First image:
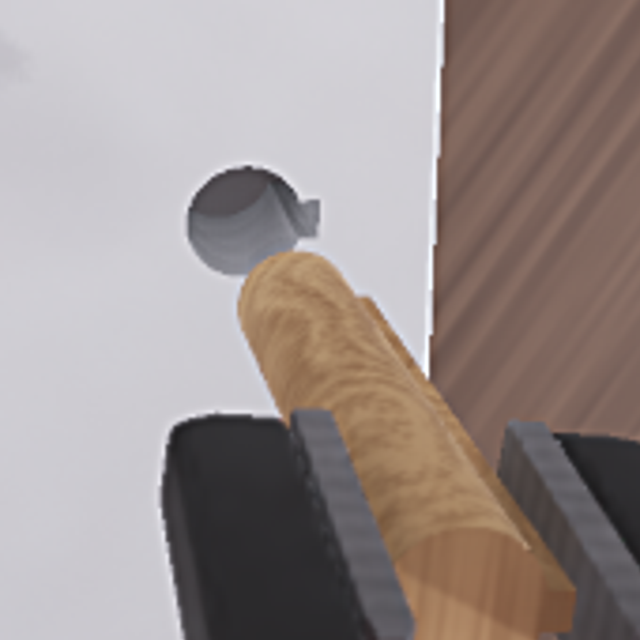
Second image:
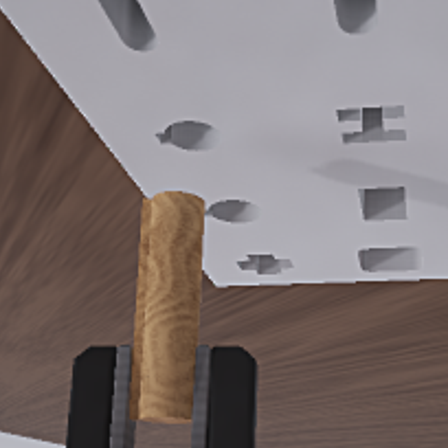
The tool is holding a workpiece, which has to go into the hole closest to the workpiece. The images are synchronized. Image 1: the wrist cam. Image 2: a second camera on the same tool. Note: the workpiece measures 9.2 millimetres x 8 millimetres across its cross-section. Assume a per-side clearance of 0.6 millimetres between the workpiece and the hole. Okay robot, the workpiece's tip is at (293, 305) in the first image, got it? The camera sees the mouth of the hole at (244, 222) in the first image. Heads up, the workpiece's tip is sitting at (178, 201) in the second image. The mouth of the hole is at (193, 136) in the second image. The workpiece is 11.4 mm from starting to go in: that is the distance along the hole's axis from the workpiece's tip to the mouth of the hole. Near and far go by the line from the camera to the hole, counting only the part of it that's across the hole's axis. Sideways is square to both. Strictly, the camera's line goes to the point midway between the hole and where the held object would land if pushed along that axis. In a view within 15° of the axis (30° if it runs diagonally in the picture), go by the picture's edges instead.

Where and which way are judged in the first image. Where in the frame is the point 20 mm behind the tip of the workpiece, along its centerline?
(377, 455)
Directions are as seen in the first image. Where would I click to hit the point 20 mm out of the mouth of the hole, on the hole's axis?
(301, 351)
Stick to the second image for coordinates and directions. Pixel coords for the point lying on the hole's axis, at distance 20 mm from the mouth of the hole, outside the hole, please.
(187, 256)
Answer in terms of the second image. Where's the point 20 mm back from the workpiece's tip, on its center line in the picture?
(171, 329)
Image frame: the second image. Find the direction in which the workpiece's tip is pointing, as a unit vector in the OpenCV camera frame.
[0.02, -0.99, 0.17]
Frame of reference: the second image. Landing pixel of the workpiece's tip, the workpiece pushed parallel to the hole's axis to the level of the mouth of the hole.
(182, 133)
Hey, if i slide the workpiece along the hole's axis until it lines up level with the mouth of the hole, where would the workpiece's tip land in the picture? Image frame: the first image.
(262, 236)
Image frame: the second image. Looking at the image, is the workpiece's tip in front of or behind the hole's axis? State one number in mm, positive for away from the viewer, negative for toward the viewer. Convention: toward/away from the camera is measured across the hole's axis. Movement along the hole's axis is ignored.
-0.7
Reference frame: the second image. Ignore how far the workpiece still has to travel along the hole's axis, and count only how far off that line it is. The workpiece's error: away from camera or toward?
Toward the camera.
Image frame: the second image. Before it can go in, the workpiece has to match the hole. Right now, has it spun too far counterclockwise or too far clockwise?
clockwise
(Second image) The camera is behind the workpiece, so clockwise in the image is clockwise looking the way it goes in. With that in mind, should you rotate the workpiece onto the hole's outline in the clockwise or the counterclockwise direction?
Rotate it in the counterclockwise direction.
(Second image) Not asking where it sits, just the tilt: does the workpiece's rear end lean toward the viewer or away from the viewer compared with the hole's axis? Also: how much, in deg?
3° away
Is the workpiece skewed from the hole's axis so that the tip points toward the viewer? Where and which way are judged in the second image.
Yes
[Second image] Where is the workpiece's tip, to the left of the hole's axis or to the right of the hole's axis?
Left
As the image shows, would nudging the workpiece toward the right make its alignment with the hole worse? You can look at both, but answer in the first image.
Yes
